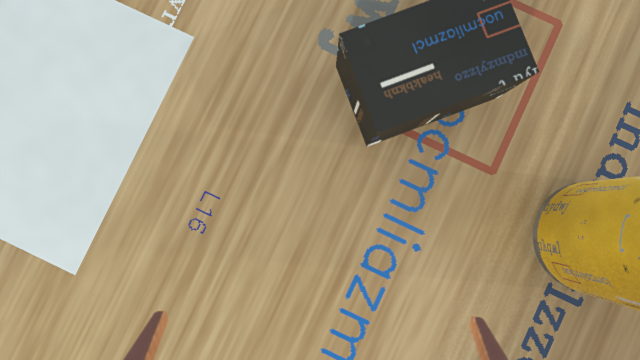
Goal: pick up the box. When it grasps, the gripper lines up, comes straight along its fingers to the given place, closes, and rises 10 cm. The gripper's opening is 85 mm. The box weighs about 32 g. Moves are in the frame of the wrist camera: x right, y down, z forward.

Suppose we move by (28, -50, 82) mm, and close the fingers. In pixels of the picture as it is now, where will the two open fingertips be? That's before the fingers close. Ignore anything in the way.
(287, 153) and (471, 156)

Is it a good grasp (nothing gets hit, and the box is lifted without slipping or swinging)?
No.
